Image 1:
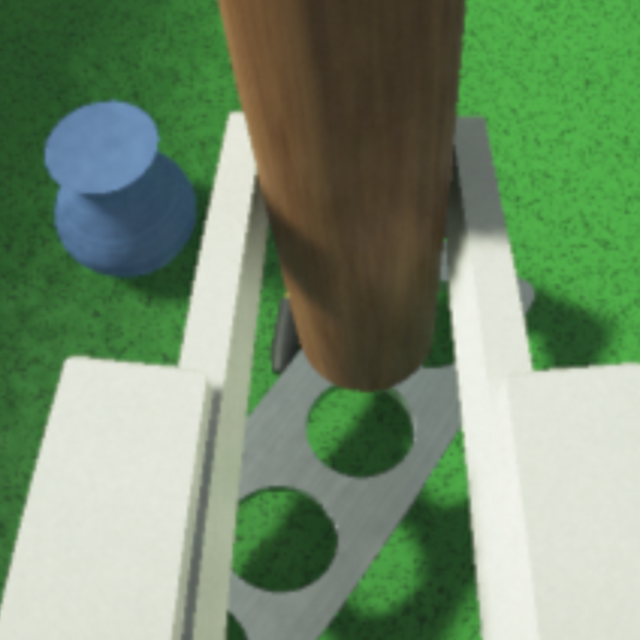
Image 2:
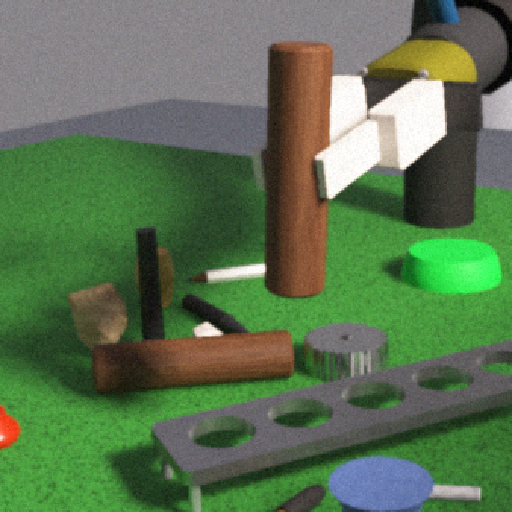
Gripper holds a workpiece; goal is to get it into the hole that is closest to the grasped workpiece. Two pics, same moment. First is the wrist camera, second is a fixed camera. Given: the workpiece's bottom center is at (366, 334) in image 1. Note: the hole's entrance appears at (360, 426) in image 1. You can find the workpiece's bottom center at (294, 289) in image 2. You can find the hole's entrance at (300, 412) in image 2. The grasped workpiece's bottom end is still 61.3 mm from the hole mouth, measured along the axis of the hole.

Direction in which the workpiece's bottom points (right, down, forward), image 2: [-0.03, 0.96, 0.26]
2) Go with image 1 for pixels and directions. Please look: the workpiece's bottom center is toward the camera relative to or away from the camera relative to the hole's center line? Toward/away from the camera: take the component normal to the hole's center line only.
Away
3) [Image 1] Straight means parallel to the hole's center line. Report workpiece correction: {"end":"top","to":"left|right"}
{"end":"top","to":"right"}
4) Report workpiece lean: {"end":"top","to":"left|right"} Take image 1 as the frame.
{"end":"top","to":"left"}
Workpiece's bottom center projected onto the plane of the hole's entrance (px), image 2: (298, 413)
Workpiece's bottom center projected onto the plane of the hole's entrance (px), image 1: (362, 421)
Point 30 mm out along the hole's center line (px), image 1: (362, 391)
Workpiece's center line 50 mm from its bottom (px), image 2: (297, 181)
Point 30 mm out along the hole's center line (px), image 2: (299, 353)
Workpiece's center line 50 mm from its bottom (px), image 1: (358, 209)
